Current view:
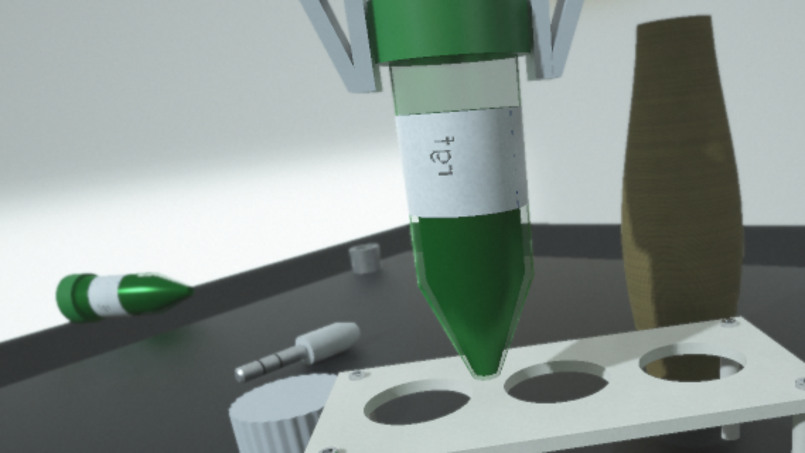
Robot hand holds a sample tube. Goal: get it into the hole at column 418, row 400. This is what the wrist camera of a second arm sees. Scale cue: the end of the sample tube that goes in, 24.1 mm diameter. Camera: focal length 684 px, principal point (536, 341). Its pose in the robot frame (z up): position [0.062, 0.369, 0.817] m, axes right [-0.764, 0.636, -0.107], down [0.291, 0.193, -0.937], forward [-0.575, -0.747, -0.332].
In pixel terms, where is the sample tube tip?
(486, 375)
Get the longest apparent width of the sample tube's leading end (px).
27
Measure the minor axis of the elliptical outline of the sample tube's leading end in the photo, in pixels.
10
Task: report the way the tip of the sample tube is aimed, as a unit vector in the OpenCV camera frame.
[0.07, 0.94, 0.33]
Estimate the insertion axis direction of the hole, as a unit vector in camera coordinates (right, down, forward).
[0.11, 0.94, 0.33]
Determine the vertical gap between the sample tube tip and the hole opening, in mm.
6.3
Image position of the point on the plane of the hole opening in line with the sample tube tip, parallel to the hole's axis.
(490, 401)
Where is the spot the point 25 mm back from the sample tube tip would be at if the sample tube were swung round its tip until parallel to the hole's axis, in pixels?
(470, 263)
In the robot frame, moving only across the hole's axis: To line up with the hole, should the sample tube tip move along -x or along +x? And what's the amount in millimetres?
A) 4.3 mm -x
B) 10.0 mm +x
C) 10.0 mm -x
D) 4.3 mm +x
B
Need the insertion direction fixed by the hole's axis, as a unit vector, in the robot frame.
[0.00, 0.00, -1.00]
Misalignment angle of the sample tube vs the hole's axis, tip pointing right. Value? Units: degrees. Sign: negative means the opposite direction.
-2
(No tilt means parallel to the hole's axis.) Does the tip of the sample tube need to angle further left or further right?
Further right
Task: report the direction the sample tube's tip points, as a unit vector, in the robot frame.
[0.03, -0.02, -1.00]
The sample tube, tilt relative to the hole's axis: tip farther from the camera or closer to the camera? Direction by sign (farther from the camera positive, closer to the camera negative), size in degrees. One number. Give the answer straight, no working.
0
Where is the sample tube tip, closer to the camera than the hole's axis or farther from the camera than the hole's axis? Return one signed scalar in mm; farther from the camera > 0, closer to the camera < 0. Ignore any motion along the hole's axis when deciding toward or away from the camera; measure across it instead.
-7.5
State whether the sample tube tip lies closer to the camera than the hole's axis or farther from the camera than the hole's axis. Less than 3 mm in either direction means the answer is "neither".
closer
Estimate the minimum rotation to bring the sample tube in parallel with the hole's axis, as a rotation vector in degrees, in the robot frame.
[1, 2, 0]
